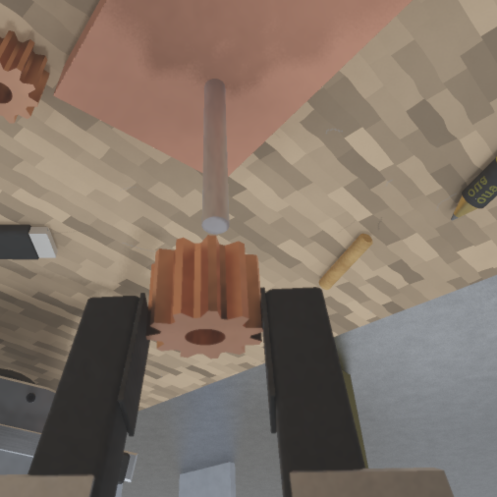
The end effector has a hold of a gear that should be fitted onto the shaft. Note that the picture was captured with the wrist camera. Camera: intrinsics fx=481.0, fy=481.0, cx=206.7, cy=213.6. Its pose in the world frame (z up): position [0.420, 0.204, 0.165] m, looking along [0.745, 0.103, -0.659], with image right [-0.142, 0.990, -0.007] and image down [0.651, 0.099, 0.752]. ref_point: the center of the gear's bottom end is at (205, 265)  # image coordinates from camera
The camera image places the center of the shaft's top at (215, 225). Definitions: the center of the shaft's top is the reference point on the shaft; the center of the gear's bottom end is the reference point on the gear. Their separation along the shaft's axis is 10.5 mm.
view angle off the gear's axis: 59°
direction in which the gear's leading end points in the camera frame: [0.00, -0.80, 0.61]
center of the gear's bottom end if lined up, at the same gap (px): (215, 257)
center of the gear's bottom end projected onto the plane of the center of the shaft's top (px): (205, 233)

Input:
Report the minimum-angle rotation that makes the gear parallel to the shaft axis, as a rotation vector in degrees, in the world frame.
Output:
[1, -4, 0]

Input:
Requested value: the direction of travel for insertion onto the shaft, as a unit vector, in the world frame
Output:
[0.00, 0.00, -1.00]

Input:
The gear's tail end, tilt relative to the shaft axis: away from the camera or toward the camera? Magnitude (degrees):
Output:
4° away

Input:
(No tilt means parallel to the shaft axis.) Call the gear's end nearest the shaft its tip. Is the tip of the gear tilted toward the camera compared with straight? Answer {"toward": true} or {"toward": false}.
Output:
{"toward": true}

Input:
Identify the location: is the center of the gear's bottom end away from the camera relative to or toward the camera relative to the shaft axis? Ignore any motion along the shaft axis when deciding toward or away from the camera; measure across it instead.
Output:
away

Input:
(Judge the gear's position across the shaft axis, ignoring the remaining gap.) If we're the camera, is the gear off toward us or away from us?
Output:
away from us

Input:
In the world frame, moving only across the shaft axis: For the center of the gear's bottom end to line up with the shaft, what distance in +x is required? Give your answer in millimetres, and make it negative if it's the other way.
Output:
-3.7

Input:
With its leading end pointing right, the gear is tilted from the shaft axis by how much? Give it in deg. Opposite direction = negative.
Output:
0

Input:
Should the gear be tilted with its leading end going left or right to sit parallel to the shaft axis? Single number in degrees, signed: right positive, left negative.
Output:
0
